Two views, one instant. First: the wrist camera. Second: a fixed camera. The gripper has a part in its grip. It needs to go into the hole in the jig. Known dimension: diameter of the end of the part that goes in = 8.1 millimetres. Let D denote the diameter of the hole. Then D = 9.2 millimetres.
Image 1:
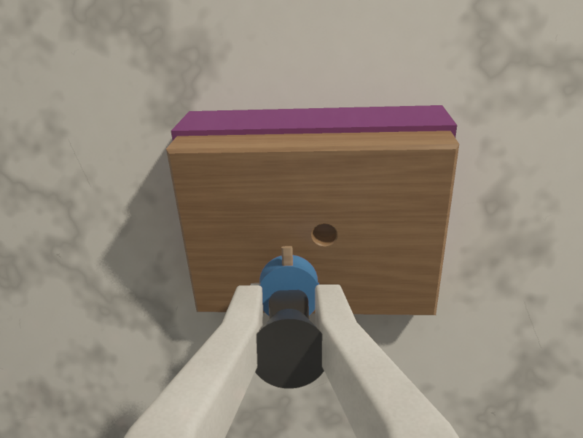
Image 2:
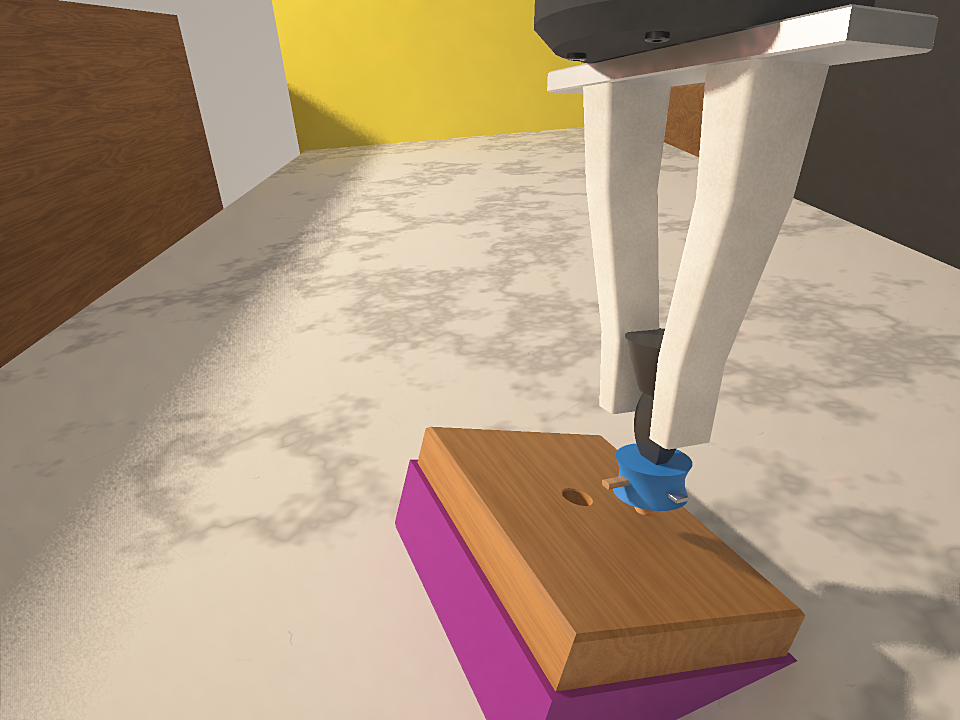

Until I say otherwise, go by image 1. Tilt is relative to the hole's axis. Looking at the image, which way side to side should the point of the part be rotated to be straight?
Right
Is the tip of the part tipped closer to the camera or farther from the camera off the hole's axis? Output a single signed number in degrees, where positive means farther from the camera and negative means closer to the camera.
12.3
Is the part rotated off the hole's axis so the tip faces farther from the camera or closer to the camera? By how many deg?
12.3 degrees farther
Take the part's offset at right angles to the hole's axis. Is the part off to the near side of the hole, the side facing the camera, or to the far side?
far
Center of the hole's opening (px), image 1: [324, 235]
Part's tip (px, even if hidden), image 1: [288, 275]
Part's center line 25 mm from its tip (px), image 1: [288, 305]
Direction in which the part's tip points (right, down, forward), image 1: [-0.01, -0.30, 0.95]
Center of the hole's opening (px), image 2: [577, 496]
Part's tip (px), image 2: [648, 509]
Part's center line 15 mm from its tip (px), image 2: [652, 464]
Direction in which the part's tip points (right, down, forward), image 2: [-0.02, 0.95, 0.30]
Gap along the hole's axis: 4.4 mm
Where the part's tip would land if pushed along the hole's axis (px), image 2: [643, 522]
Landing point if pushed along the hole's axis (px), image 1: [289, 268]
